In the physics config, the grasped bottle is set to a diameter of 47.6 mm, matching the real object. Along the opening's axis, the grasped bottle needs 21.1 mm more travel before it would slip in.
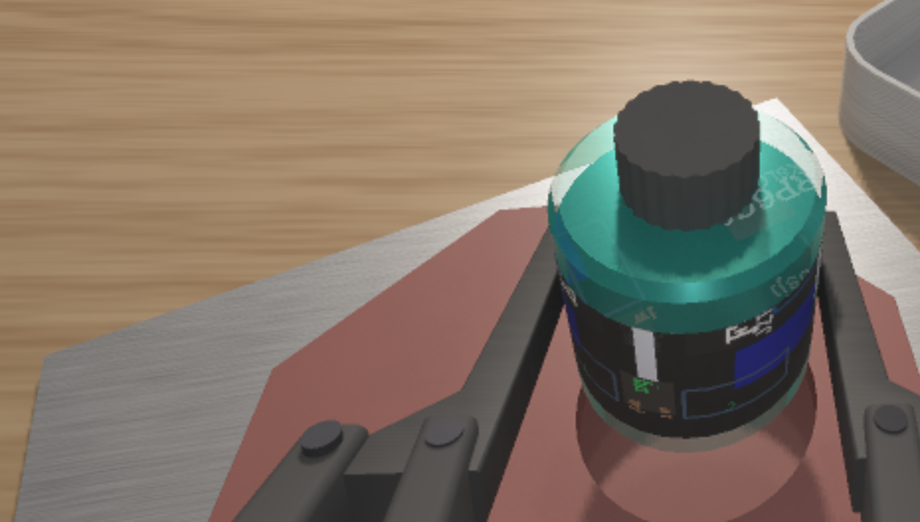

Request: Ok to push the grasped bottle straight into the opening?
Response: Yes. It's lined up and straight, so slide it straight in.
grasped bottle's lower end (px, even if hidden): (696, 341)
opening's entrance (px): (698, 396)
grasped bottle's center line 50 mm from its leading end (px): (689, 168)
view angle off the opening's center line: 30°
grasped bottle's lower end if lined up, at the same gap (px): (696, 341)
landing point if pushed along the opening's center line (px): (698, 396)
